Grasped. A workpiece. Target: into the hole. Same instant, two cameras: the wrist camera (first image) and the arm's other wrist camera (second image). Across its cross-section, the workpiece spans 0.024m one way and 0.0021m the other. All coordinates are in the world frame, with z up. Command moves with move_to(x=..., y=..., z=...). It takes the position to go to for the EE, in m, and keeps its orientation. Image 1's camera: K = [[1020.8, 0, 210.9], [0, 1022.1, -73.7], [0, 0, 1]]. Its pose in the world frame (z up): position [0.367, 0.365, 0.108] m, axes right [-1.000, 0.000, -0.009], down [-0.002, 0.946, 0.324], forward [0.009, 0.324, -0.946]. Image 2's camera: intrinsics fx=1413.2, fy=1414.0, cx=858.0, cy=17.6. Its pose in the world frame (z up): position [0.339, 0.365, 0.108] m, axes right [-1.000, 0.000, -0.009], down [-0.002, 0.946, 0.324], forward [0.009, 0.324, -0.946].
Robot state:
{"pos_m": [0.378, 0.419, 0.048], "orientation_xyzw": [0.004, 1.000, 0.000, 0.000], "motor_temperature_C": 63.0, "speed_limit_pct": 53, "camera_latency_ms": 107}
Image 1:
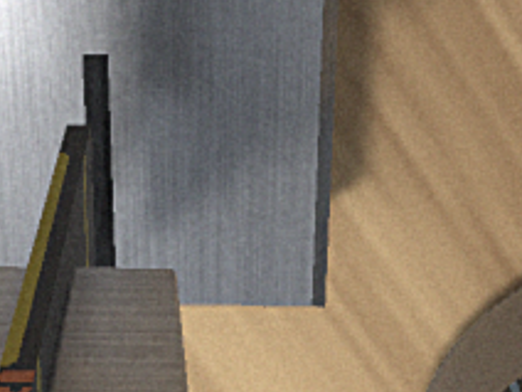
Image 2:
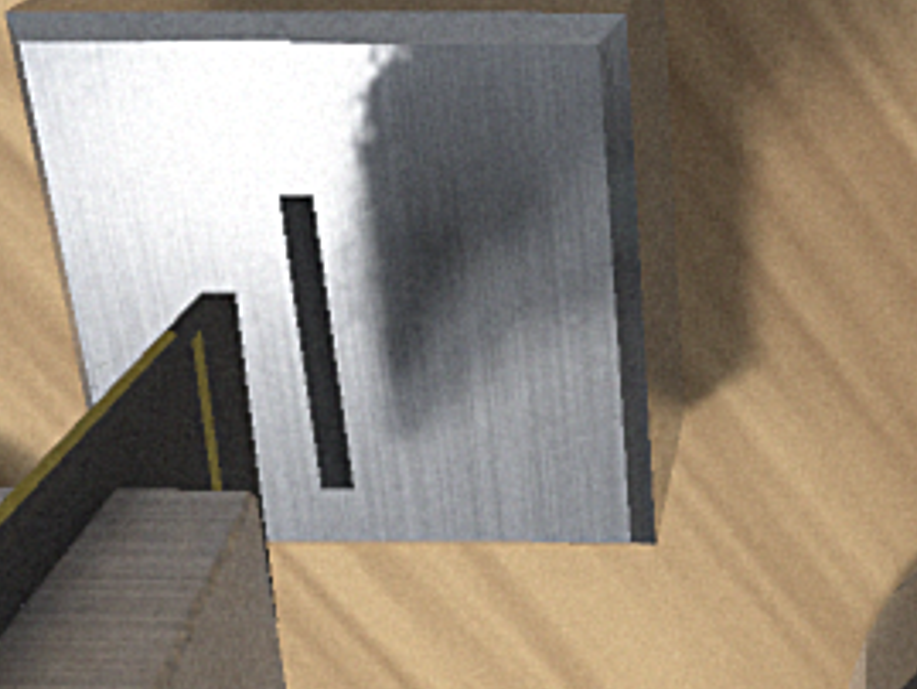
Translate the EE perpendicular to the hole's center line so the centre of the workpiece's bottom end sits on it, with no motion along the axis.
move_to(x=0.378, y=0.419, z=0.048)
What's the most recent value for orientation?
[0.004, 1.000, 0.000, 0.000]
